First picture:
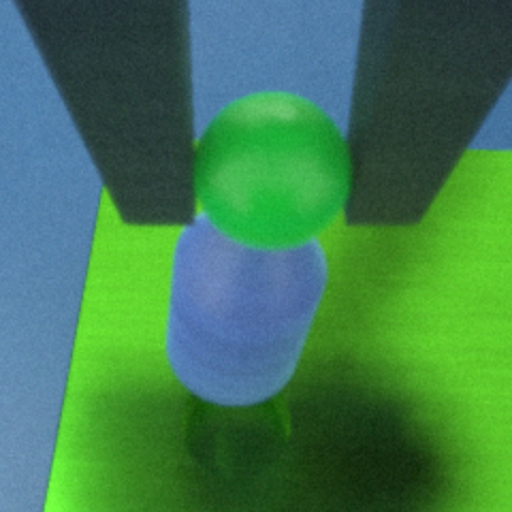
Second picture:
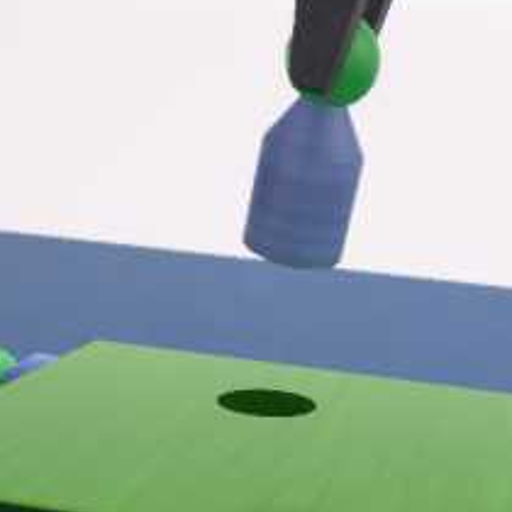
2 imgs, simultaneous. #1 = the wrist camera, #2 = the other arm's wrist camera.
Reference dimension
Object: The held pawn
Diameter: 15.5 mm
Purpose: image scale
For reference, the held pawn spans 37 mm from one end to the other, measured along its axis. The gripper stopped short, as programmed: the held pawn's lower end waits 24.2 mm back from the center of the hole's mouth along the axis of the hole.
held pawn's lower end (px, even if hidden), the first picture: [231, 345]
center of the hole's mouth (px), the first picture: [235, 420]
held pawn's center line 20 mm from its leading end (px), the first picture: [255, 239]
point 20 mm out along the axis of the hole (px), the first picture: [235, 374]
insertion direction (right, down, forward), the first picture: [0.00, 0.57, 0.82]
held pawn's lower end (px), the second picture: [291, 251]
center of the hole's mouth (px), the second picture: [266, 402]
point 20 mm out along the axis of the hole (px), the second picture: [275, 277]
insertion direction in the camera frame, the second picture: [-0.08, 0.97, 0.23]
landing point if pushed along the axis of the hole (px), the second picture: [280, 403]
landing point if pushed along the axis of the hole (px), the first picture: [232, 405]
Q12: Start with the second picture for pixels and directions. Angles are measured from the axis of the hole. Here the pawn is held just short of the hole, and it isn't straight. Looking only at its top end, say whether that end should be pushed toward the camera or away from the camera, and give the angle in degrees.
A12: Away from the camera, 9°
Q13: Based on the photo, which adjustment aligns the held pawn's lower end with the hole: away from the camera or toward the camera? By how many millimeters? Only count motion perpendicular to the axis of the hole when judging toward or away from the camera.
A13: 0.1 mm toward
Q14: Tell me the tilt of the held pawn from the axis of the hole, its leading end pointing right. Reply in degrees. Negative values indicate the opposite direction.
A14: -8
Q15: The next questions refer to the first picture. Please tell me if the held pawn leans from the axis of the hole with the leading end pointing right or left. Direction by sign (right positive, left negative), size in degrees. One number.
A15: -7
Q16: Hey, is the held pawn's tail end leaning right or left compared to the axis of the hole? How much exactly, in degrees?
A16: 7 deg right
